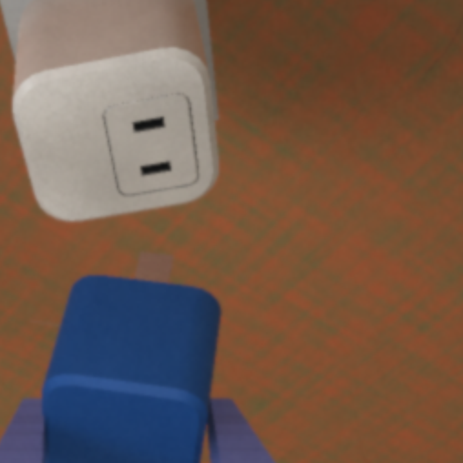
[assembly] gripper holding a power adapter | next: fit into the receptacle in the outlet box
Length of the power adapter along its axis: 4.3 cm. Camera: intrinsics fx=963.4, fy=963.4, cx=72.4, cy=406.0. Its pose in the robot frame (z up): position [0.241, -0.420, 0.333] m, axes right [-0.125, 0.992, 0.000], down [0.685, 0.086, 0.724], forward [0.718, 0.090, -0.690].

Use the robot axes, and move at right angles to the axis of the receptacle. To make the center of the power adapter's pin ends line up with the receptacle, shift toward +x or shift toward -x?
+x

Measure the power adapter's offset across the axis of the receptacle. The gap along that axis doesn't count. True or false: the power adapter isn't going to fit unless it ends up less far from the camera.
False

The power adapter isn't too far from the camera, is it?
No, it isn't.

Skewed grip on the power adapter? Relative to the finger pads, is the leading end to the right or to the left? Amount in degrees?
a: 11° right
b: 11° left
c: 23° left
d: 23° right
a
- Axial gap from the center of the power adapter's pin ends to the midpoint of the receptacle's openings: 66.8 mm
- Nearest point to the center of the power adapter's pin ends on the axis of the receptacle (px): x=170, y=323
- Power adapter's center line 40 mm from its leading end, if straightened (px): x=169, y=433

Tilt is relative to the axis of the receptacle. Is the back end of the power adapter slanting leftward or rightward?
It slants leftward.

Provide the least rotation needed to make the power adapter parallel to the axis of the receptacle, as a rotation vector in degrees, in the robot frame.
[-11, -4, 0]
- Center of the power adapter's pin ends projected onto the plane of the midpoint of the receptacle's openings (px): x=138, y=106

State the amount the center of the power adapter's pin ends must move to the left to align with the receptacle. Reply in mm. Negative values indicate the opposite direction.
-2.3

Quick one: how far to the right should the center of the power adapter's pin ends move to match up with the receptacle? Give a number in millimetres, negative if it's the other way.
2.3

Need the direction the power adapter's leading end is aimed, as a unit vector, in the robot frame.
[-0.07, 0.18, -0.98]
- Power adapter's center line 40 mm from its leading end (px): x=123, y=436
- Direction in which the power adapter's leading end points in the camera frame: [0.19, -0.74, 0.65]
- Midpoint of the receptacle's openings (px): x=152, y=147

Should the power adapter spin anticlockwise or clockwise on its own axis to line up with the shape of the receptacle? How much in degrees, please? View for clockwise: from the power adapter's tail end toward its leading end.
Anticlockwise, 12°

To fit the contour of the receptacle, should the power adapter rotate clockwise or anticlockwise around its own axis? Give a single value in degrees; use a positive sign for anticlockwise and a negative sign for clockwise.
12
